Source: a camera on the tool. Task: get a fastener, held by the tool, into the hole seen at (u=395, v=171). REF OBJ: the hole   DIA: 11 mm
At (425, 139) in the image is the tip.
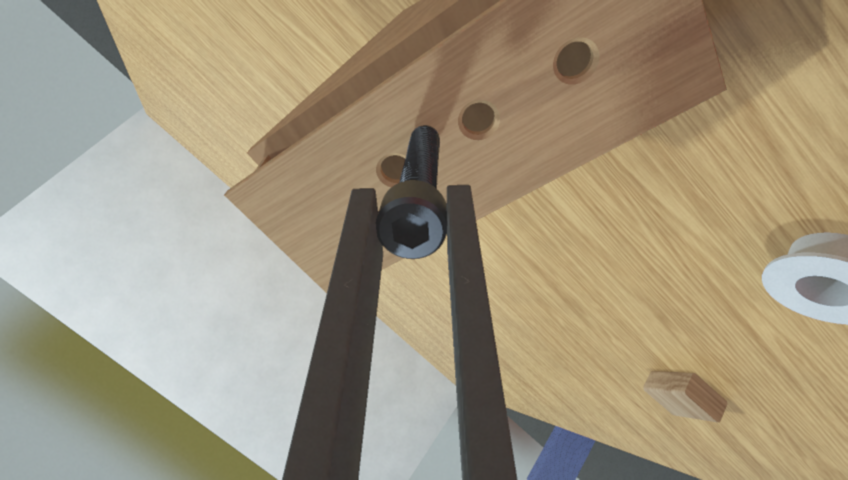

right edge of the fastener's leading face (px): (439, 141)
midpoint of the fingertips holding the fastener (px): (413, 222)
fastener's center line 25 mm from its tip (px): (420, 168)
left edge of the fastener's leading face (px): (410, 137)
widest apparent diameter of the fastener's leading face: 29 px
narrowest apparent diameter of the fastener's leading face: 28 px
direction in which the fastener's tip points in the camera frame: [0.05, -0.52, 0.85]
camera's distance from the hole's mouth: 16.2 cm
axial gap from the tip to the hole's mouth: 0.005 m
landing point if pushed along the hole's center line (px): (425, 133)
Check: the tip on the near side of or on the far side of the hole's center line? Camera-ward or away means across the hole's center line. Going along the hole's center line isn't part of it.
near side
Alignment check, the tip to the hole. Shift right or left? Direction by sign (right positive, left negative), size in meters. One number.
-0.009
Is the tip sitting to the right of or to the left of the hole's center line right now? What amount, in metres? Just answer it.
0.009 m right
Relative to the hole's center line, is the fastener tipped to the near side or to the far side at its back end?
near side
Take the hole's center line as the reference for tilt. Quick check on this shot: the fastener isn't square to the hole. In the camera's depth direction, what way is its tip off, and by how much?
Away from the camera, 4°
